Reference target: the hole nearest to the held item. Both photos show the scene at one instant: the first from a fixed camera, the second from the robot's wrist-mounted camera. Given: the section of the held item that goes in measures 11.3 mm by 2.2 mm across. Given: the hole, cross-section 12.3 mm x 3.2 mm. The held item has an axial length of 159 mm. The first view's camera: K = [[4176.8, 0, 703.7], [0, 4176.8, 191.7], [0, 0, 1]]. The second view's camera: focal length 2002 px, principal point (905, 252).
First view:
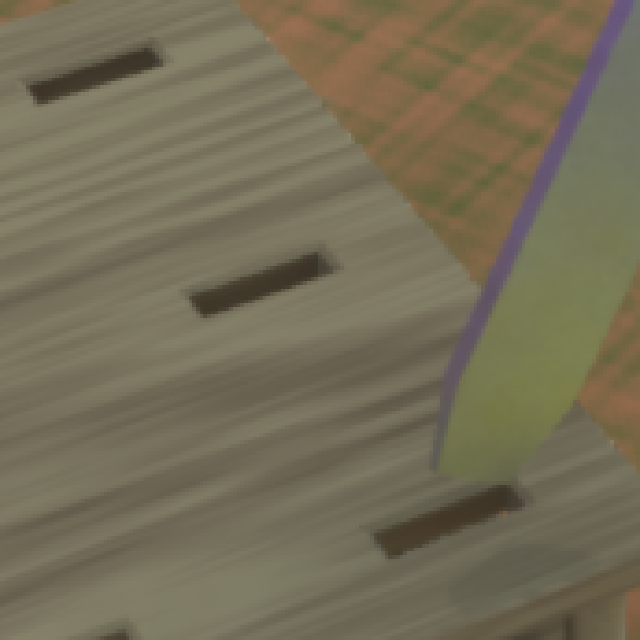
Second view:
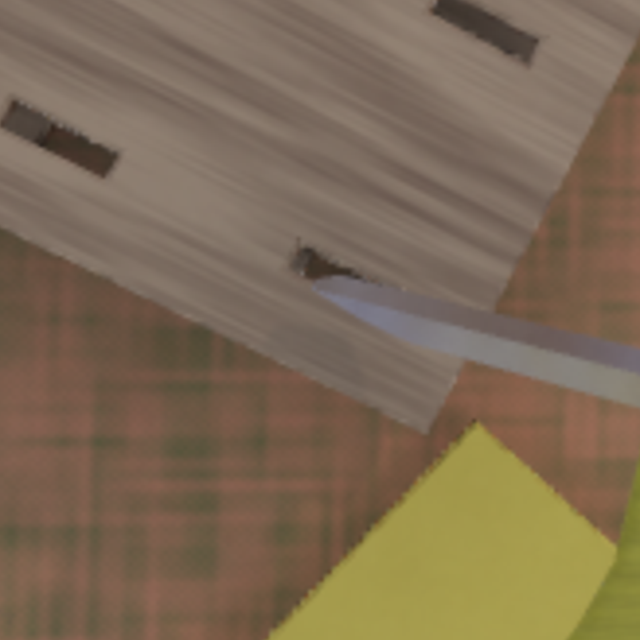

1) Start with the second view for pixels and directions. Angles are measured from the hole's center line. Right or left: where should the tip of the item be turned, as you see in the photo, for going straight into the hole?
right
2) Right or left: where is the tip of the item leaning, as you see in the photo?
left
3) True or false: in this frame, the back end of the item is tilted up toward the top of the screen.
False
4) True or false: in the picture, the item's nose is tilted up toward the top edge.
True
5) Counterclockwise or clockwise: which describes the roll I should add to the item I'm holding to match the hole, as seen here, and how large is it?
Counterclockwise, 3.0°.
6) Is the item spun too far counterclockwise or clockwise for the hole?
Clockwise
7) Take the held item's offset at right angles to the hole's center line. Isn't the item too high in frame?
No
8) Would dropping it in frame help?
No
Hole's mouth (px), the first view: (448, 514)
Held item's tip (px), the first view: (468, 476)
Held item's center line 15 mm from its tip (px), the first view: (545, 310)
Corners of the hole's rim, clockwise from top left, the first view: (370, 528), (506, 476), (526, 500), (389, 553)
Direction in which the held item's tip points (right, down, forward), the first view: [-0.41, 0.87, 0.26]
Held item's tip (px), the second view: (339, 299)
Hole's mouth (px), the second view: (345, 281)
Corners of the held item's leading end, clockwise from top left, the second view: (316, 279), (366, 310), (361, 319), (310, 288)
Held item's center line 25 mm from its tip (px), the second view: (458, 331)
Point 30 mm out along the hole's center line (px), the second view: (332, 271)
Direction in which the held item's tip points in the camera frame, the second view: [-0.68, -0.11, 0.73]
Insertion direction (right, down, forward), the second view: [-0.23, 0.05, 0.97]
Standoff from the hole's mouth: 6 mm
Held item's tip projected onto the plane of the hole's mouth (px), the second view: (341, 300)
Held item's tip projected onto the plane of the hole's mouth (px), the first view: (468, 527)
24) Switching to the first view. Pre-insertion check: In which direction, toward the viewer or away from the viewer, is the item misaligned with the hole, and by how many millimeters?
Toward the viewer, 2 mm
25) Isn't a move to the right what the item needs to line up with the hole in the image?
No
